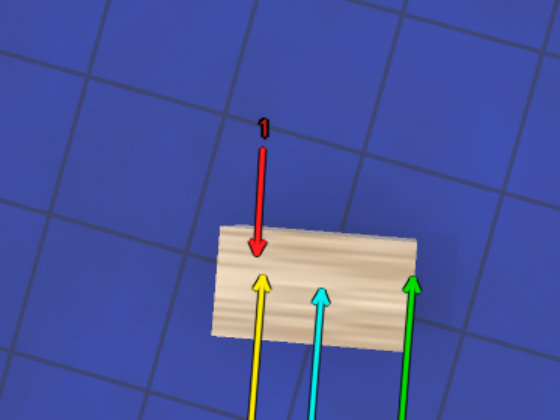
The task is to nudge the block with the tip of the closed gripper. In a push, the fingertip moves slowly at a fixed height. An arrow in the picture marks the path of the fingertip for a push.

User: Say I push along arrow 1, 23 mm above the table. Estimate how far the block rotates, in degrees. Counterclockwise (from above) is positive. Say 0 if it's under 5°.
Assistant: 22
